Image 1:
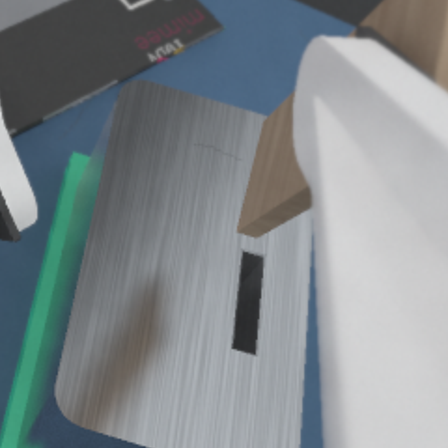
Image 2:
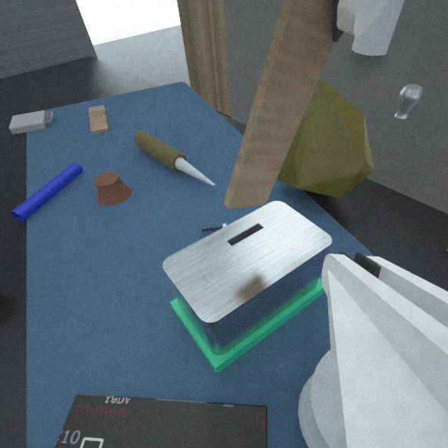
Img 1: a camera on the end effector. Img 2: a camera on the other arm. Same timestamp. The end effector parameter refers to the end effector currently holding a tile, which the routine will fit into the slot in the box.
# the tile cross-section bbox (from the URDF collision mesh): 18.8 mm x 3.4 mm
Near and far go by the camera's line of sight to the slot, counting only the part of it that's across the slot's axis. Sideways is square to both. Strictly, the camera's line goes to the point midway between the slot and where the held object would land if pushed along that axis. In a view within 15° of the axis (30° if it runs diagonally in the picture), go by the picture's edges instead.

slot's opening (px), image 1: x=249, y=300
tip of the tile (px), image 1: x=259, y=179
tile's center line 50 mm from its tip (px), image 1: x=376, y=87
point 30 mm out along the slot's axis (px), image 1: x=323, y=221
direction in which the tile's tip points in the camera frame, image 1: [0.01, 0.26, 0.97]
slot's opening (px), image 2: x=245, y=233
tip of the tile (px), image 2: x=245, y=204
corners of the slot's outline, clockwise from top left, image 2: x=226, y=240, x=258, y=223, x=263, y=227, x=231, y=245
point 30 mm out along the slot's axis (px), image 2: x=244, y=179
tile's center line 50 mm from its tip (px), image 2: x=307, y=33
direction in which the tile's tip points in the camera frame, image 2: [-0.30, 0.68, 0.67]
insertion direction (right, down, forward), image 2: [0.04, 0.59, 0.81]
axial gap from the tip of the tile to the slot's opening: 2.7 cm
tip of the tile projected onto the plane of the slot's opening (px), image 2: x=246, y=251
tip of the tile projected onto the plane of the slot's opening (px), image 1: x=203, y=253

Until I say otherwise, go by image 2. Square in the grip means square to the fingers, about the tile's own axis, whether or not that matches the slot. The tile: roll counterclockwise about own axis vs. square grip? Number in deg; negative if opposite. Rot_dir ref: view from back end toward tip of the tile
-13

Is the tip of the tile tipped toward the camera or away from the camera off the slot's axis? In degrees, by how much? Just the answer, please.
toward, 9°

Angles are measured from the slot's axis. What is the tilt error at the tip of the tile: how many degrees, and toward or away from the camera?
9° toward the camera

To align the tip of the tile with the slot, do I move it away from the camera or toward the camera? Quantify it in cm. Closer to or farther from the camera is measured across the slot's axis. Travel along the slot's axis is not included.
away, 1.2 cm

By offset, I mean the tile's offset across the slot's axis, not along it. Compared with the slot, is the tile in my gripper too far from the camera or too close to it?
It's too close to the camera.

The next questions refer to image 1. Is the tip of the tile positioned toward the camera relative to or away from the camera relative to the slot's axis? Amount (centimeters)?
away, 0.2 cm

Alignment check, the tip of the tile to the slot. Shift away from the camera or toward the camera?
toward
